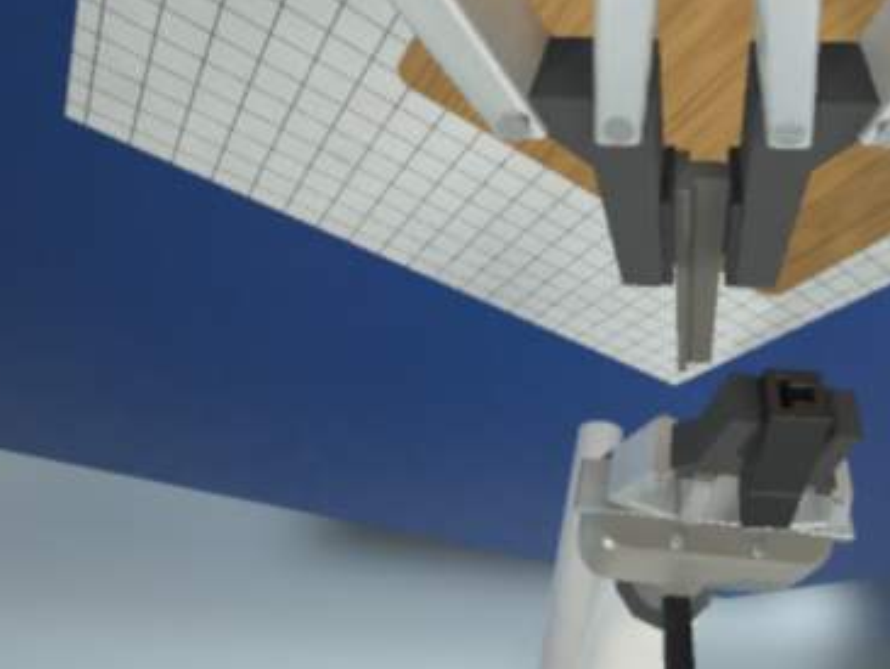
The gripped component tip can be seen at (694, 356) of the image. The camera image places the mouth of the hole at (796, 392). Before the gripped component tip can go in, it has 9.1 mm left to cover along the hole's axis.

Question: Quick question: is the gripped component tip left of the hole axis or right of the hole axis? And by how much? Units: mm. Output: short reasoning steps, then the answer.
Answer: Tip at (694, 356), hole at (796, 392)
Gap along the axis ≈ 9.1 mm
Pushed straight in, it lands at (691, 375)
Its miss has a component of 106.1 px left
Scale that way ≈ 3.32 px/mm
Offset = 106.1 / 3.32 = 32.0 mm
Answer: 32.0 mm left
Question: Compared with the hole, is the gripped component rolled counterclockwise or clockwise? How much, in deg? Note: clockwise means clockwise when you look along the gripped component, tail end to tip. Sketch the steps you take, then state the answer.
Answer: Across its tip, its midline runs from (677, 355) to (711, 356)
Matched to the hole, that would run from (677, 355) to (711, 356)
So it's rolled about 0°
Answer: 0 deg
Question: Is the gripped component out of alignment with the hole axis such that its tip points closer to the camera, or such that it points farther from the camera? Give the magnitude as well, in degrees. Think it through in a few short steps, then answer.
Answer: If it were straight, the gripped component would be seen about 40° from end-on
It's seen about 24° from end-on
Its tail end leans 40 - 24 = 16° closer to the camera, so its tip points farther from the camera
Answer: 16 deg farther
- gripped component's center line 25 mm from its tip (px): (696, 316)
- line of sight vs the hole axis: 39 deg
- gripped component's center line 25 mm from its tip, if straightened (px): (702, 295)
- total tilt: 16 deg
